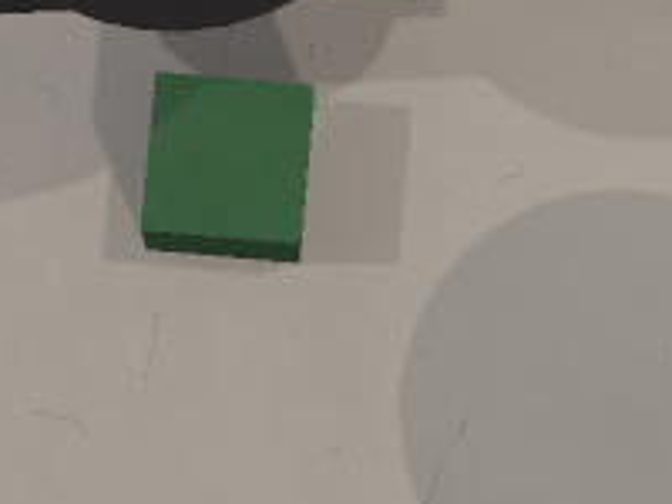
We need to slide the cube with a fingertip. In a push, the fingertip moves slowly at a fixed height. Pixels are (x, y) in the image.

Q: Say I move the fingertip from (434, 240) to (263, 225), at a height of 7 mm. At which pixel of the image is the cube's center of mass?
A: (229, 169)

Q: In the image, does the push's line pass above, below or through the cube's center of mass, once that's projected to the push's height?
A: Below it

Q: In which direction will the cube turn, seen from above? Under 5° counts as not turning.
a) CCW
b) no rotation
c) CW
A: c
